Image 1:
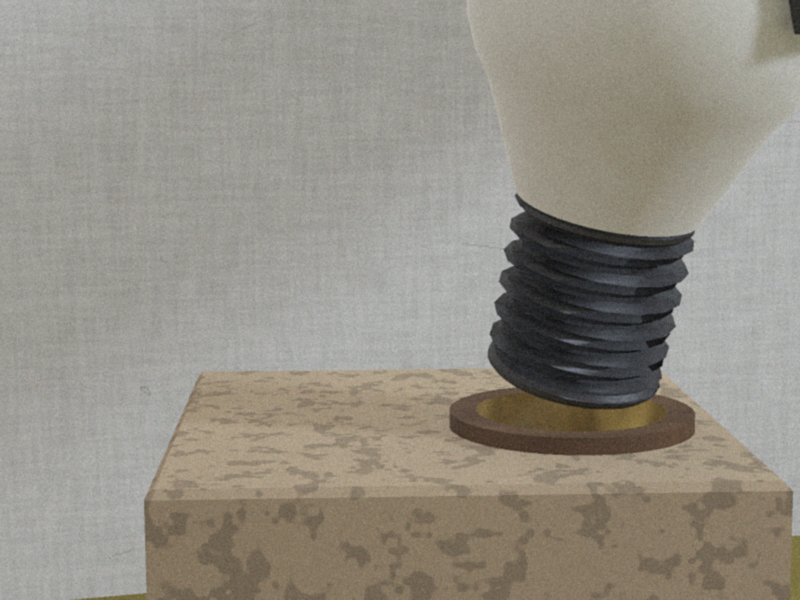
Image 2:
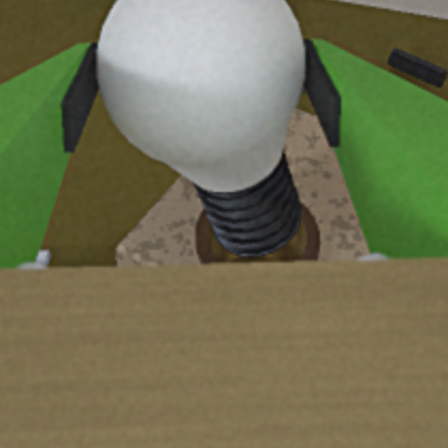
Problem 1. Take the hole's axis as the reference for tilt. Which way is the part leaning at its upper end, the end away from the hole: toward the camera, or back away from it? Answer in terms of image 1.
Toward the camera

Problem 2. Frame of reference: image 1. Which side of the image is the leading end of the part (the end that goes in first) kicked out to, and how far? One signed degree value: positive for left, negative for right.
10.4°

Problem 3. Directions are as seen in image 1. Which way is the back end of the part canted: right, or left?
It's canted right.
